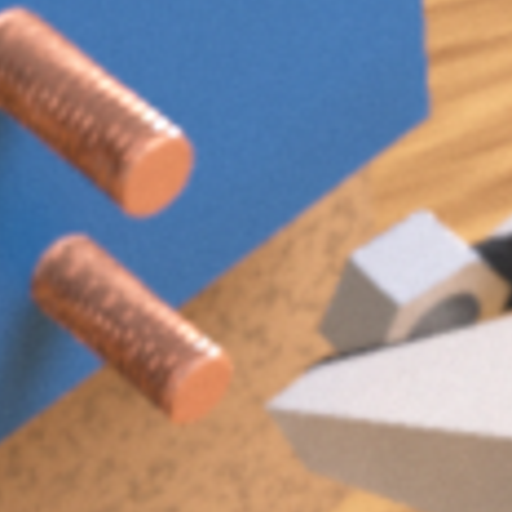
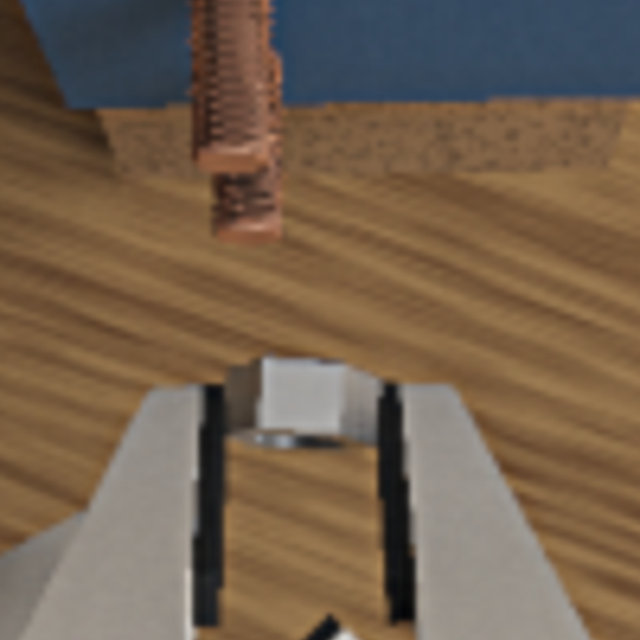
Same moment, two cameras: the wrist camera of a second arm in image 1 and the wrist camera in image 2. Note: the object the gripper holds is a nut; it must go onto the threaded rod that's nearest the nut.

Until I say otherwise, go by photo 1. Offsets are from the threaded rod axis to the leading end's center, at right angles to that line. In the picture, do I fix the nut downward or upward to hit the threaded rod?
Fix it downward in the picture.
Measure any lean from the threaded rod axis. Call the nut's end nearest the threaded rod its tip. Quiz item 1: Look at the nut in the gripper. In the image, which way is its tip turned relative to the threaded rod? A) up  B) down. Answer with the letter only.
A
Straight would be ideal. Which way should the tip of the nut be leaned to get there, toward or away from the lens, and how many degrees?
Toward the lens, 2.7°
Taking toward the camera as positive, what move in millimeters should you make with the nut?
3.7 mm
